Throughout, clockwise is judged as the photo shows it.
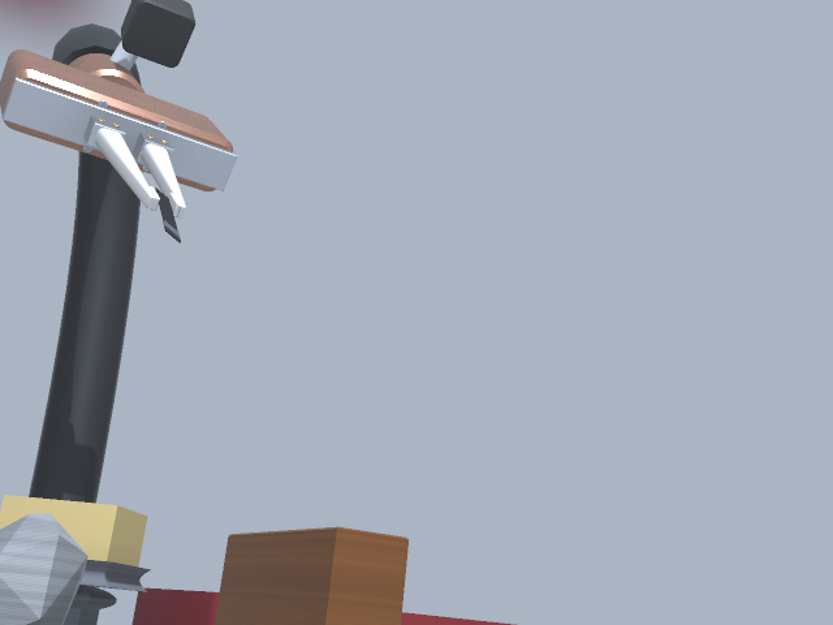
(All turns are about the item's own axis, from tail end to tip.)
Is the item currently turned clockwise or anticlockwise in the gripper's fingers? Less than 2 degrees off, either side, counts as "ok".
Clockwise
